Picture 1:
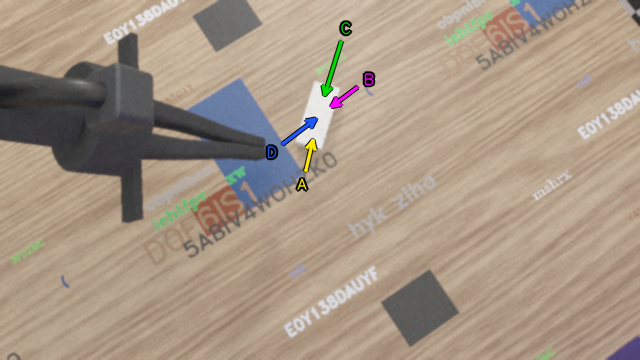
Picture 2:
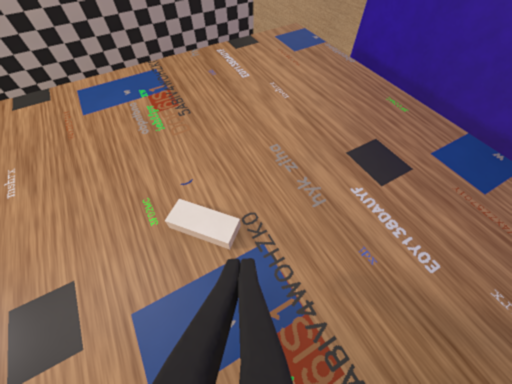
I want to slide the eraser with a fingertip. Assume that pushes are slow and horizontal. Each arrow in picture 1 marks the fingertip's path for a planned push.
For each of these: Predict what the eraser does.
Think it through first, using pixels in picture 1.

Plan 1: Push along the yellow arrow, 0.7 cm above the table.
Center of mass: (318, 116)
Path: (305, 170) to (312, 140)
The line of the push goes through the center of mass.
That leaves almost no lever to turn it.
Answer: It slides along with almost no turn.
